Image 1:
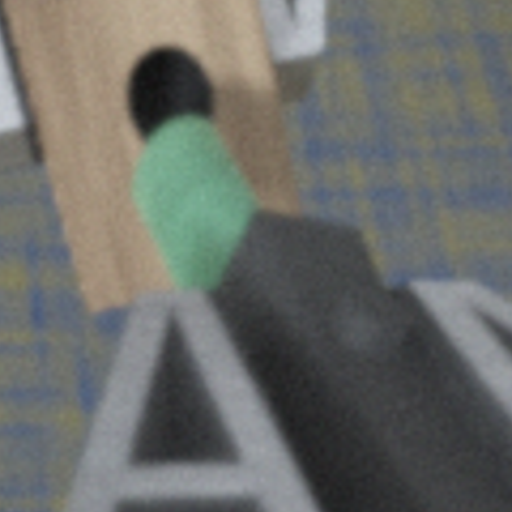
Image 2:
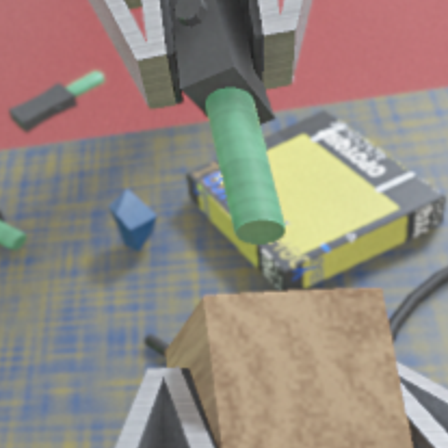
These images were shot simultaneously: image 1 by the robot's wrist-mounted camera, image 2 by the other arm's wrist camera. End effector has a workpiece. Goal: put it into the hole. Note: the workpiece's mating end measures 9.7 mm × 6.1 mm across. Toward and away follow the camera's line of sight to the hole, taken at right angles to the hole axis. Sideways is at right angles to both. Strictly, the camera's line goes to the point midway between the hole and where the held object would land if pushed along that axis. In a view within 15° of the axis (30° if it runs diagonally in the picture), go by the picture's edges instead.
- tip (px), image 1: (173, 165)
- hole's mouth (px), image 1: (170, 101)
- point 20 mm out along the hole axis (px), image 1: (227, 223)
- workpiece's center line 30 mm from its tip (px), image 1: (309, 420)
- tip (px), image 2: (260, 232)
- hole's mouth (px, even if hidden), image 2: (256, 316)
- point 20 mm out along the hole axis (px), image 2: (235, 171)
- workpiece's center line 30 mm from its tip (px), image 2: (215, 44)
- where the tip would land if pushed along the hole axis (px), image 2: (273, 314)
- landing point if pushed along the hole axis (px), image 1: (146, 102)
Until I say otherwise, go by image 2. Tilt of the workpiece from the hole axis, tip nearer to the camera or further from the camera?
nearer
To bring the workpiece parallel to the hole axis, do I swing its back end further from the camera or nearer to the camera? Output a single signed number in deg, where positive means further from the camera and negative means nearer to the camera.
-4
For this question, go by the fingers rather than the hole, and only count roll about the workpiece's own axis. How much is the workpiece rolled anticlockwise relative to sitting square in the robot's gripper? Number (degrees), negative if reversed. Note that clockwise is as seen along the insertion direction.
-18
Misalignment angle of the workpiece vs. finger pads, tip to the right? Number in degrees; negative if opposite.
4
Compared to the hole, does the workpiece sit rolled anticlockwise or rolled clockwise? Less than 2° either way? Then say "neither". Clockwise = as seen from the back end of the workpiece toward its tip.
clockwise
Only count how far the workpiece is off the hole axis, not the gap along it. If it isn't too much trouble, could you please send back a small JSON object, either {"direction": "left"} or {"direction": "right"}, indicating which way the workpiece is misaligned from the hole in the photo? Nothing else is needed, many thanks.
{"direction": "right"}
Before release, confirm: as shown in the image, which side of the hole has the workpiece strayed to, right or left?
Right
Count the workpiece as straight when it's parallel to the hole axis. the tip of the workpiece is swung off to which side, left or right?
right
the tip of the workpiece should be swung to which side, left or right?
left
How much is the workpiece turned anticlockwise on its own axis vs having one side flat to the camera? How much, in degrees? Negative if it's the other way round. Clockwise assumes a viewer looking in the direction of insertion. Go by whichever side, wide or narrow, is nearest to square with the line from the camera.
-13
